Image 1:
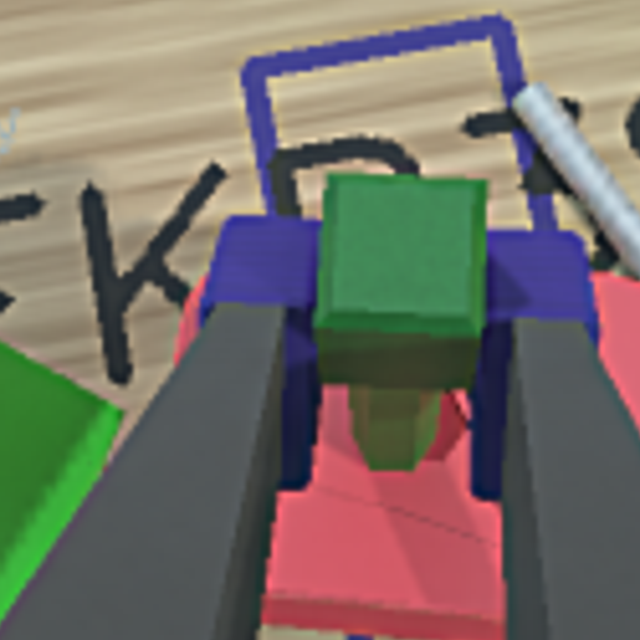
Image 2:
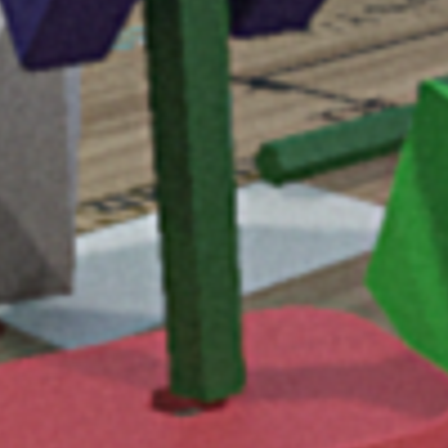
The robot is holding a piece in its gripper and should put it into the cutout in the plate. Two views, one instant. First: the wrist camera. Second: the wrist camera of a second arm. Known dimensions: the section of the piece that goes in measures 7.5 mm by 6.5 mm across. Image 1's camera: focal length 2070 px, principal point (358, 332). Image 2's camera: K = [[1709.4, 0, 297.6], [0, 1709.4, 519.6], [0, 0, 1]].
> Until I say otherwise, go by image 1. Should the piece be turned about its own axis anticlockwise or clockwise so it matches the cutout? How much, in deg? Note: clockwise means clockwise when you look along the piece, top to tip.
3 degrees clockwise
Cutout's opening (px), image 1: (424, 421)
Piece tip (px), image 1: (393, 435)
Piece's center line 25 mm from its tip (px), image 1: (396, 361)
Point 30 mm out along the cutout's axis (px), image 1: (435, 327)
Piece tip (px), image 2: (208, 384)
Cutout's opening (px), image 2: (188, 398)
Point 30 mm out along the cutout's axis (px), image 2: (164, 47)
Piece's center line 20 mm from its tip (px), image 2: (194, 161)
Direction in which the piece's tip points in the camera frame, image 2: [0.03, 0.88, 0.47]
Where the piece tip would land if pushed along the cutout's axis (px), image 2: (208, 386)
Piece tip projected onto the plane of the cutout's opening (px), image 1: (393, 435)

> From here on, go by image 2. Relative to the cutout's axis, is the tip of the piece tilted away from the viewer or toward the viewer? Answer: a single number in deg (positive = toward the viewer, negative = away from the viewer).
0
